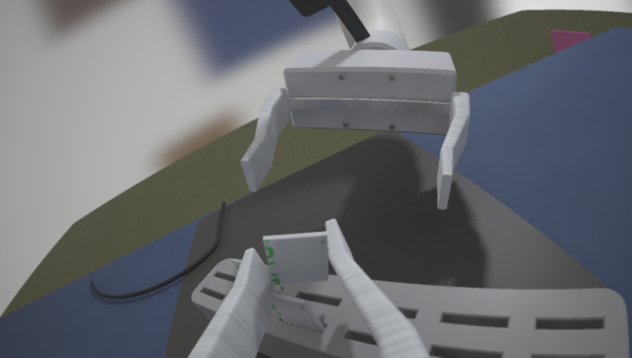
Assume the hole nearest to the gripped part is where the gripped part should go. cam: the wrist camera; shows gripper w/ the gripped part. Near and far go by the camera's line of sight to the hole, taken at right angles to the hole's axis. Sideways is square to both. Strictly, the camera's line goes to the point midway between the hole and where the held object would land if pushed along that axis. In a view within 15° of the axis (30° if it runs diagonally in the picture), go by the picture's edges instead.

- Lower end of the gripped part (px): [300, 281]
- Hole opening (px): [316, 298]
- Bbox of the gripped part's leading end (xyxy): [273, 277, 328, 285]
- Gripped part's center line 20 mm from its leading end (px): [297, 255]
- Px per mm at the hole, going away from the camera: 1.4
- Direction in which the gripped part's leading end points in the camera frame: [0.02, 0.76, 0.65]
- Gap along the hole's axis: 14.9 mm
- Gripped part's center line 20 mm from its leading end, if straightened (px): [279, 249]
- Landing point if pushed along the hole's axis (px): [314, 301]
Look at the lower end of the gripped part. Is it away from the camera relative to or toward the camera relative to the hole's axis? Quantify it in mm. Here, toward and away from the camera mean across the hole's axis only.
Toward, 1.1 mm
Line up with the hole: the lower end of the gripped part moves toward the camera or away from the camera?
Away
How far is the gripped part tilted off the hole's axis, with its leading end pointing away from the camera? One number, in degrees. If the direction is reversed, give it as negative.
22
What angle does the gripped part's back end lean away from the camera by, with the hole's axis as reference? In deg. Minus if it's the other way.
-22
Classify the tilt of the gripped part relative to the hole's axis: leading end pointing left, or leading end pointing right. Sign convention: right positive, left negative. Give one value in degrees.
-14
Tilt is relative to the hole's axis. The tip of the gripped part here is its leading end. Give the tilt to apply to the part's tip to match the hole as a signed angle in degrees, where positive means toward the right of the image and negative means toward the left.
+14°
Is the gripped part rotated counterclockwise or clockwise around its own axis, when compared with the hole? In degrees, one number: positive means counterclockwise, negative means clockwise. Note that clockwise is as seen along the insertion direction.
34
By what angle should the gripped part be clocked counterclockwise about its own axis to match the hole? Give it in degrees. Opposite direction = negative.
-34
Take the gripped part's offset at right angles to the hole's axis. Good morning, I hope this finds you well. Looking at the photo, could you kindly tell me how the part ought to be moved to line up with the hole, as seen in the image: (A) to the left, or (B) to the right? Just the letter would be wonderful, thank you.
B
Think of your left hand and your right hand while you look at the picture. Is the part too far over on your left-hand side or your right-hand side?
It's too far over on the left-hand side.
